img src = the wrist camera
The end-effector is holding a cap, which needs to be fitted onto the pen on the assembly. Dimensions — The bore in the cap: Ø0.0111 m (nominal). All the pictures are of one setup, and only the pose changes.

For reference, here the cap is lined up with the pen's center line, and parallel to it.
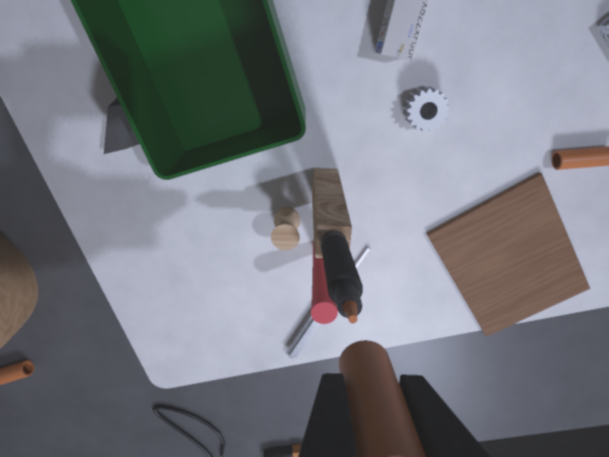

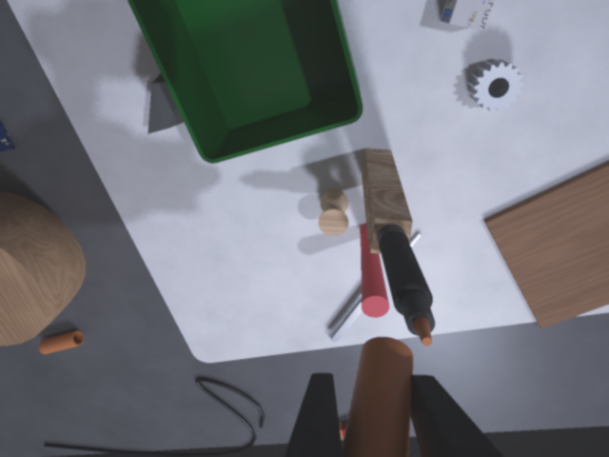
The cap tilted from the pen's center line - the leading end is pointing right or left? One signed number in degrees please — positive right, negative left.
+14.1

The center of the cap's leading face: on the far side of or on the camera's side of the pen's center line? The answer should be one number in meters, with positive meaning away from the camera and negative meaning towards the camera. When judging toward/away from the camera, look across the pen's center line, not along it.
-0.0071

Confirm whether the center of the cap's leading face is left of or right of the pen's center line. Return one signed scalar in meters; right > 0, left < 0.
-0.0121

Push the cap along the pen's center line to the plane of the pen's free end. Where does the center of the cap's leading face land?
(382, 331)

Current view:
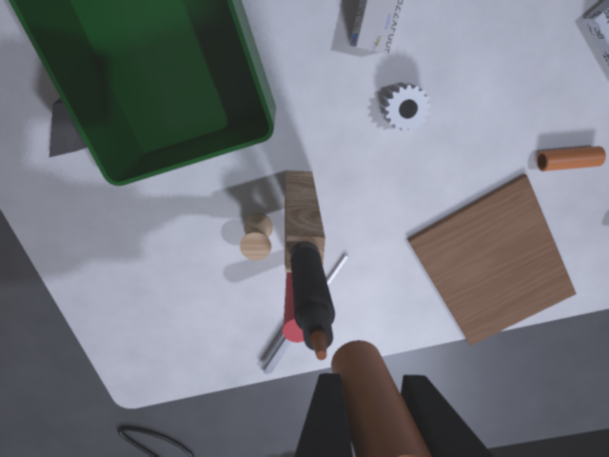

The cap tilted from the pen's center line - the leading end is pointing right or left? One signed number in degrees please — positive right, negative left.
-2.8

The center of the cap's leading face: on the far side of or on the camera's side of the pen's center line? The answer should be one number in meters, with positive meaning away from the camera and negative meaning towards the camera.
+0.0030

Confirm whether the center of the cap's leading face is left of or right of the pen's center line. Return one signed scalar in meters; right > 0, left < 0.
+0.0091

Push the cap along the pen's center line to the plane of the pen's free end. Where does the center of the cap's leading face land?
(354, 357)

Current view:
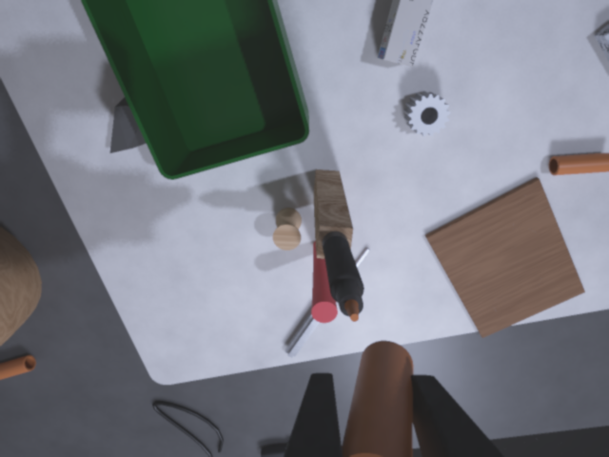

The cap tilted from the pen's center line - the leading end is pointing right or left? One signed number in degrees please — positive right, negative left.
+14.7

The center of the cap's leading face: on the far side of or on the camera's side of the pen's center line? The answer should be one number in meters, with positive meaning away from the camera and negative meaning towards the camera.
-0.0006

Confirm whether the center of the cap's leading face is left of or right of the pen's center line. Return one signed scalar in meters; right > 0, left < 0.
+0.0055

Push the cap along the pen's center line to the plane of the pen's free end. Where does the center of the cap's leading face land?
(369, 312)

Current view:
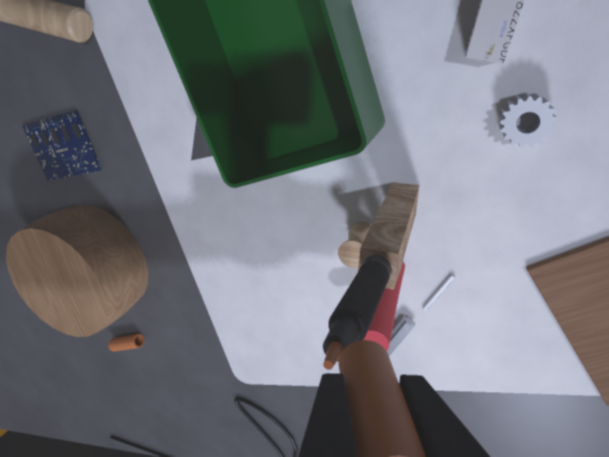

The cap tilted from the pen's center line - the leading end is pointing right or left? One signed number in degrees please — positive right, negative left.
-19.0

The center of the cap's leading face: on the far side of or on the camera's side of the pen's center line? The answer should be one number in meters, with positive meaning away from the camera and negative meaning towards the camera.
-0.0083

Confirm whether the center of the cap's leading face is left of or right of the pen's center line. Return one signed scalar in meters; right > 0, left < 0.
+0.0090

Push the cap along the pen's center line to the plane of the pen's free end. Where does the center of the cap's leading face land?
(365, 357)

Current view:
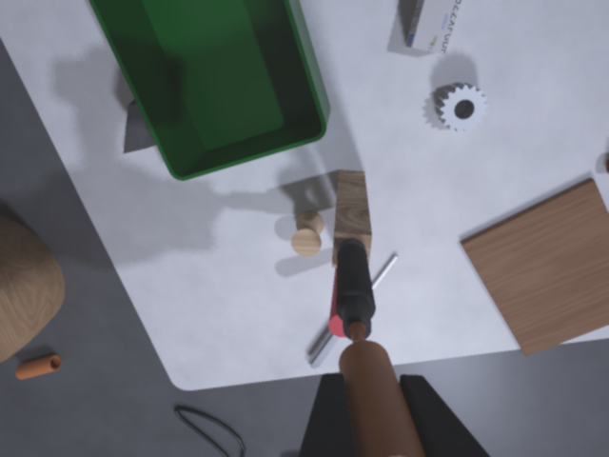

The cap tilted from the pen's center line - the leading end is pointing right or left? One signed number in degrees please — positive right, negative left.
-5.5

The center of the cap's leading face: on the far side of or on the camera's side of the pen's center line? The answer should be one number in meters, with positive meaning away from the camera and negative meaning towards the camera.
+0.0012

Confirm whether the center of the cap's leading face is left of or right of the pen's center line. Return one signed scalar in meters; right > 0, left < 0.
+0.0012

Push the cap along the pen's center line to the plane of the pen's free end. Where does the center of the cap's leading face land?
(362, 348)

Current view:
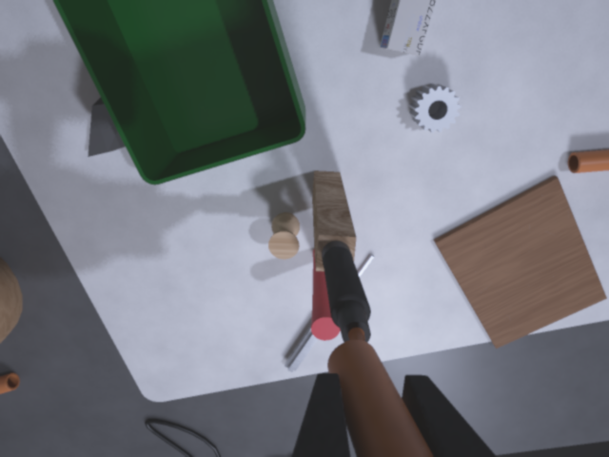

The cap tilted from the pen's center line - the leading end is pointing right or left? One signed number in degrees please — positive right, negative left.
-7.5

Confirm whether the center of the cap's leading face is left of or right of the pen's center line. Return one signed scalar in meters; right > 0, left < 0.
-0.0030

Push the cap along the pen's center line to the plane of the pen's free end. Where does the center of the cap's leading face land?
(350, 352)

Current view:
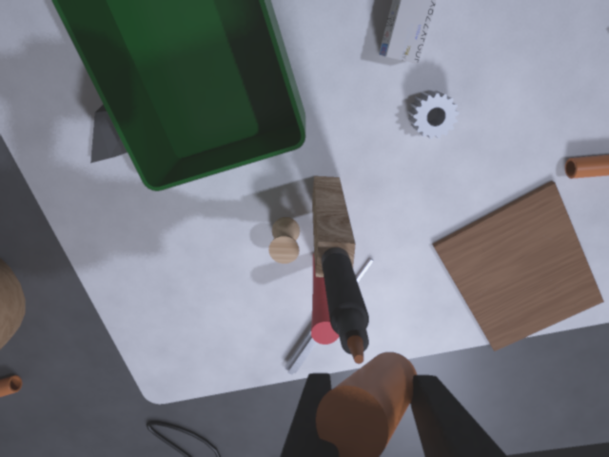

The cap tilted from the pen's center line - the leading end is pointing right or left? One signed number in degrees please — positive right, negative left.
+16.2

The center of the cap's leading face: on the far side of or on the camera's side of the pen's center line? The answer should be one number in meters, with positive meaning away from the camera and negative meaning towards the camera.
+0.0026

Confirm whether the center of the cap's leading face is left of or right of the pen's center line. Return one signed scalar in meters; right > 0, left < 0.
+0.0077

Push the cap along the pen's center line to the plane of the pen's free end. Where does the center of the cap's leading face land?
(385, 360)
